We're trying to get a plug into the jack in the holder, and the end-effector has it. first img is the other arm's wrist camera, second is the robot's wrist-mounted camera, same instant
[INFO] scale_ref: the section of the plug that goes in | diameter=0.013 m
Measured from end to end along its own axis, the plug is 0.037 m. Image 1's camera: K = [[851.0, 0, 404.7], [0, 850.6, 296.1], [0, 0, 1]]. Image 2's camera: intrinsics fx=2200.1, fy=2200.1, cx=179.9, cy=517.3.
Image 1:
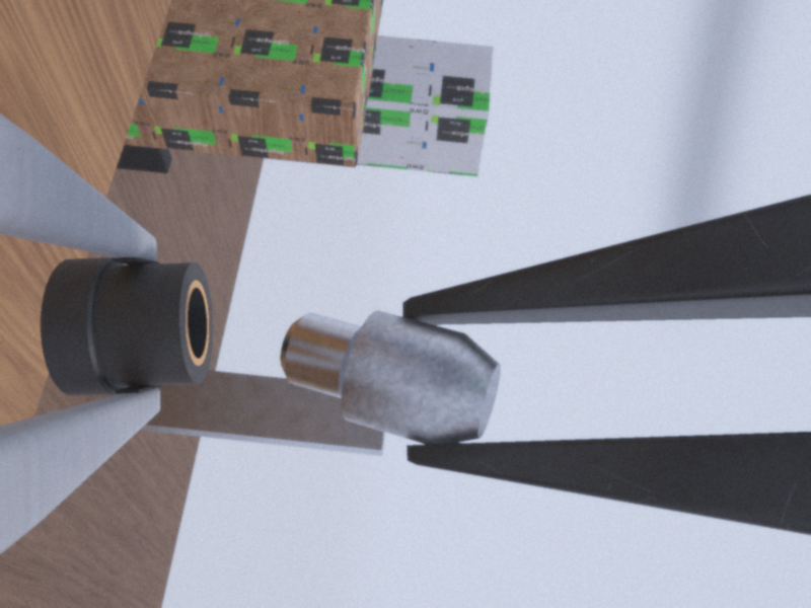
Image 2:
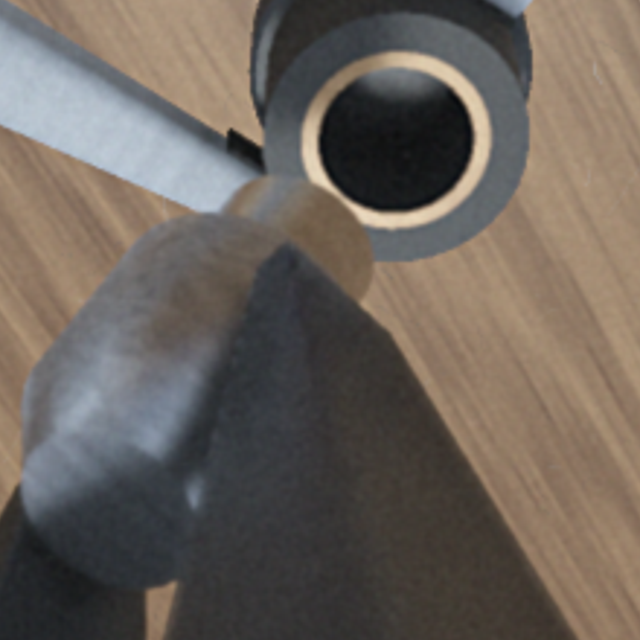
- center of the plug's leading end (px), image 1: (291, 345)
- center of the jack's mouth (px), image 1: (197, 322)
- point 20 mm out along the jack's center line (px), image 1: (304, 319)
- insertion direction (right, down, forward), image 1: [-1.00, 0.04, 0.03]
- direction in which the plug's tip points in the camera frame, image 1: [-0.94, -0.24, 0.26]
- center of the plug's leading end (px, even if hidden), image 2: (302, 237)
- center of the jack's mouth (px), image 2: (395, 141)
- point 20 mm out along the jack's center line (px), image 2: (404, 244)
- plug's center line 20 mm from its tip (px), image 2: (205, 376)
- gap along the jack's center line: 18.5 mm
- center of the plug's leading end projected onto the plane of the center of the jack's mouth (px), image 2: (303, 143)
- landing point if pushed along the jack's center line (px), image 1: (188, 348)

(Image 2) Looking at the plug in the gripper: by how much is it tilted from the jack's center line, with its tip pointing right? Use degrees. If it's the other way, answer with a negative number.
20

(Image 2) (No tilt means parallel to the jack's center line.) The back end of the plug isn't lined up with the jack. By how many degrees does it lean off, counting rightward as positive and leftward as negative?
-20°

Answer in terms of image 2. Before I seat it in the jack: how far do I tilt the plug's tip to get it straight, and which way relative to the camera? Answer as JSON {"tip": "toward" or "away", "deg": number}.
{"tip": "away", "deg": 5}

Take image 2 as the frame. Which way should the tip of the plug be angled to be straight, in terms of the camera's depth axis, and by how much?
Away from the camera, 5°
